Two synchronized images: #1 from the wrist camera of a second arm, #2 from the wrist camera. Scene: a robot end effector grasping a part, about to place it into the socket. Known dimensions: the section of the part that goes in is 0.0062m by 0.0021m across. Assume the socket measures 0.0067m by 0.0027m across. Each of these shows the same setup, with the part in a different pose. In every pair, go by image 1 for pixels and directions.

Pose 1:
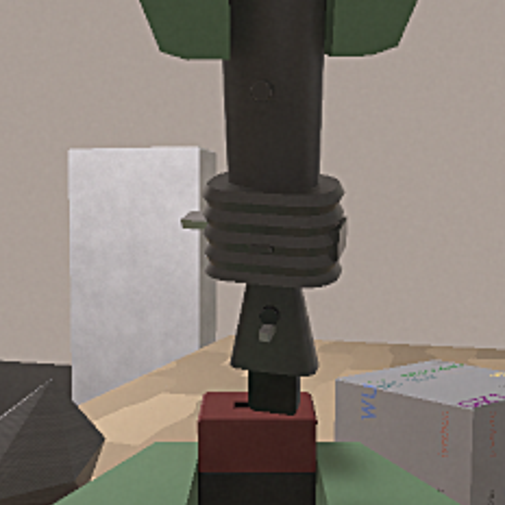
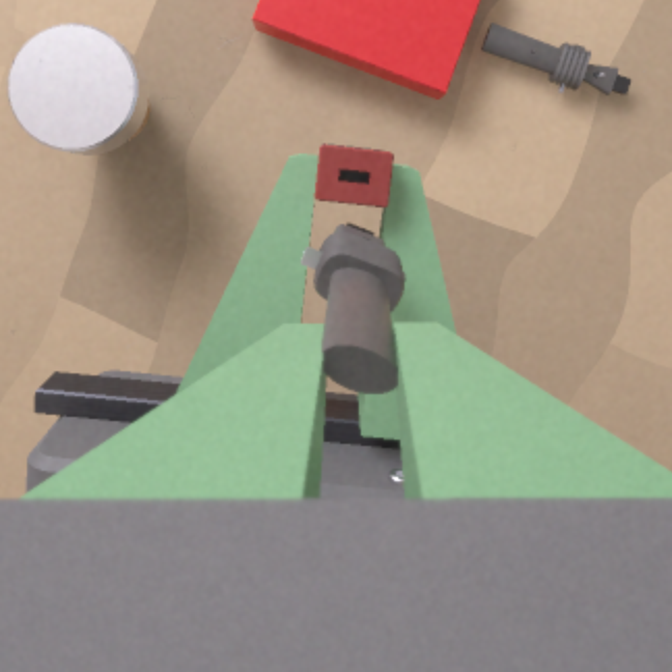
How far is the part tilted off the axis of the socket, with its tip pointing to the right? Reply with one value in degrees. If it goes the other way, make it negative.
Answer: +1

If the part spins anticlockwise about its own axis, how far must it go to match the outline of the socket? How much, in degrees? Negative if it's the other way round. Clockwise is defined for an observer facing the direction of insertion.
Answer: +15

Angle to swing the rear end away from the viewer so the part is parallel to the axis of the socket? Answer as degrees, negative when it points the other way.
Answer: +12
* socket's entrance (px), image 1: [257, 404]
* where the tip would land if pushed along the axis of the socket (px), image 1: [274, 434]
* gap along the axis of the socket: 3.4 mm

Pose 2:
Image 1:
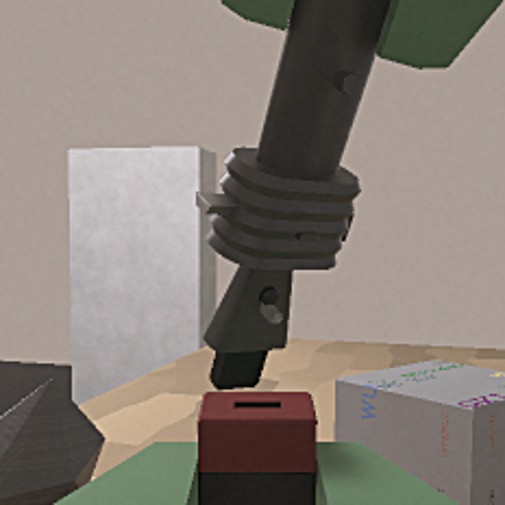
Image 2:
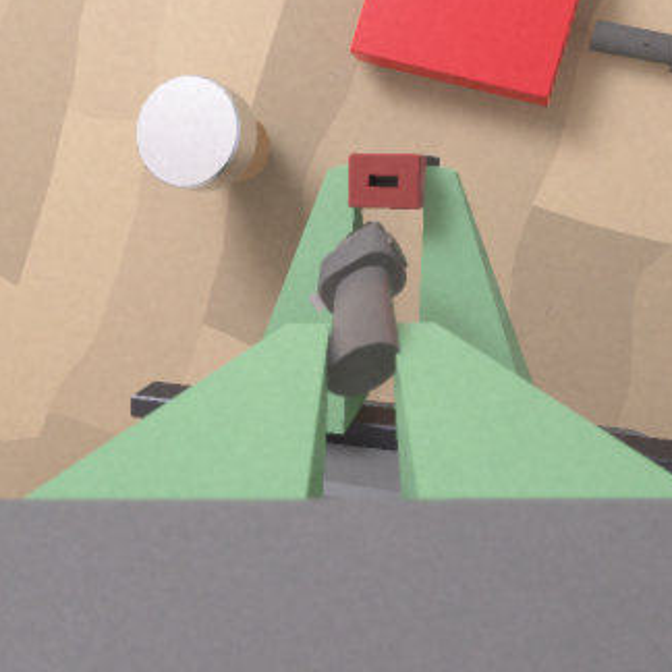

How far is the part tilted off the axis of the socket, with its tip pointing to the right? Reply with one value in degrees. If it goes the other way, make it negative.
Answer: -14

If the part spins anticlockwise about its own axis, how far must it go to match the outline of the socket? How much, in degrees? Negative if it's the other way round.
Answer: -32

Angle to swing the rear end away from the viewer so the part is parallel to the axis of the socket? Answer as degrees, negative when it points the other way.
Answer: +15
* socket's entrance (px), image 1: [257, 404]
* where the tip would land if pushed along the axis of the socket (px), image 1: [233, 433]
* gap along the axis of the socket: 6.5 mm

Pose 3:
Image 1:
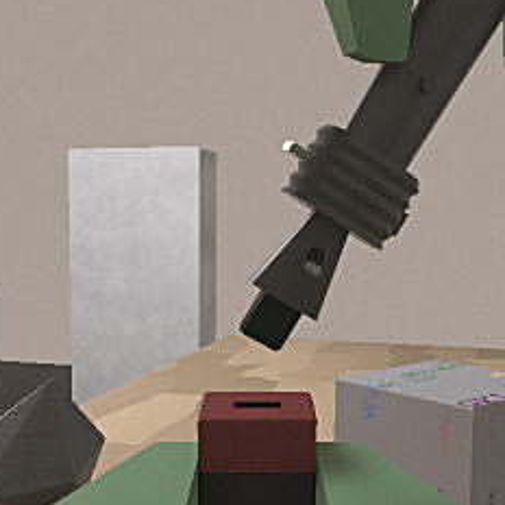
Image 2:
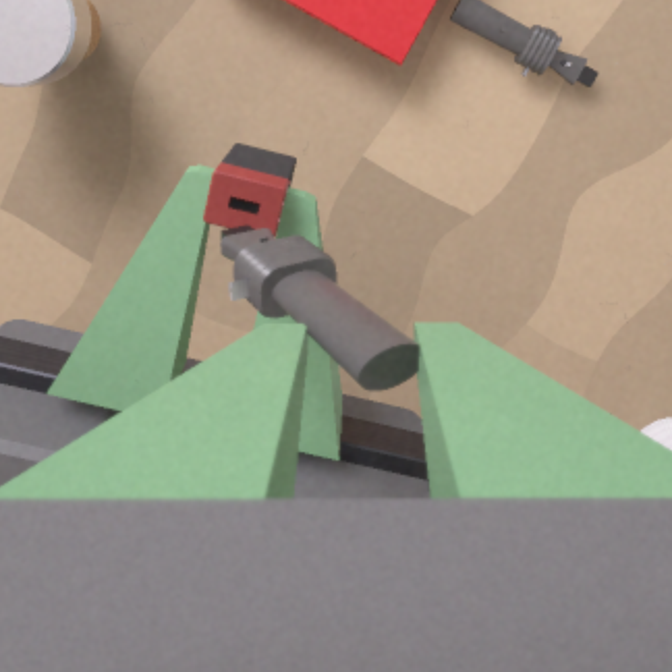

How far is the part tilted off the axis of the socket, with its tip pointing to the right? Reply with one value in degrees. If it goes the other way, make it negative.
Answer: -31

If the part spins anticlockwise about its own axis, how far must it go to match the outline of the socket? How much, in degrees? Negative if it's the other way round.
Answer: -15

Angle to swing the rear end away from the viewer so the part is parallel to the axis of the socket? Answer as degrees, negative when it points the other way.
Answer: -6
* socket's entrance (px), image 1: [257, 404]
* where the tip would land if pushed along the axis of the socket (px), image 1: [257, 411]
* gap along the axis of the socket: 10.0 mm

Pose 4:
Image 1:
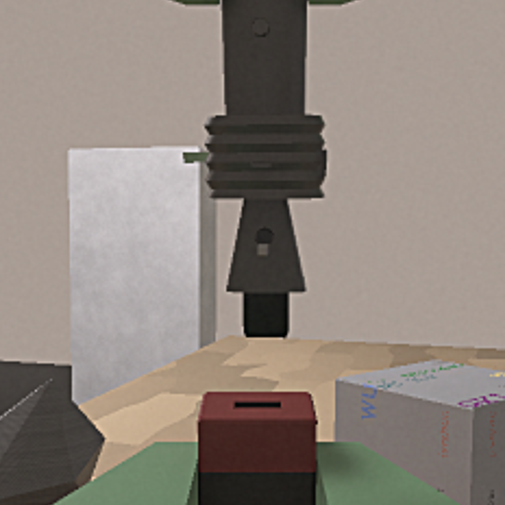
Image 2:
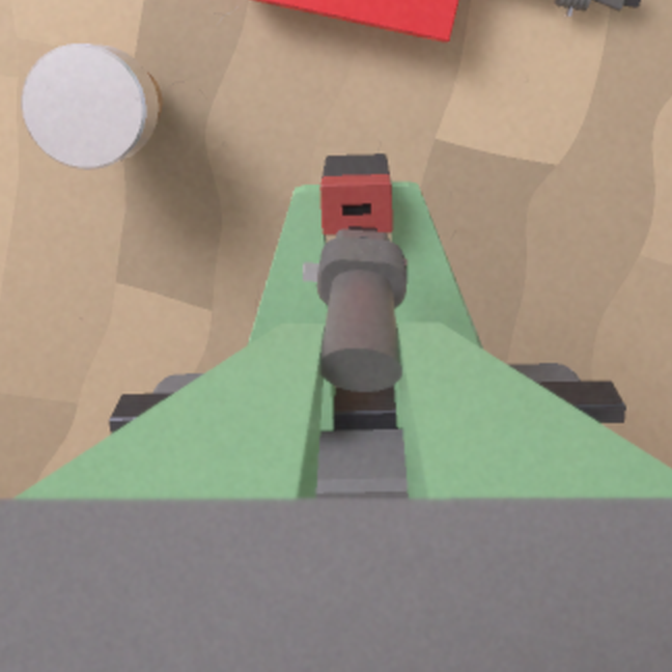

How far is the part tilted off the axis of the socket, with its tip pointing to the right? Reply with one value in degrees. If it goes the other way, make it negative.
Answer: +1

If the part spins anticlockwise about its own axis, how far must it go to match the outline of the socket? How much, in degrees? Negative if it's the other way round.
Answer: +7

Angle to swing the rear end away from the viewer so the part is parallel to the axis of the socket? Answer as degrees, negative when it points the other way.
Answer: 0
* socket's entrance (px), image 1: [257, 404]
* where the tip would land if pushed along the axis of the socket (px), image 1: [266, 408]
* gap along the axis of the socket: 10.5 mm
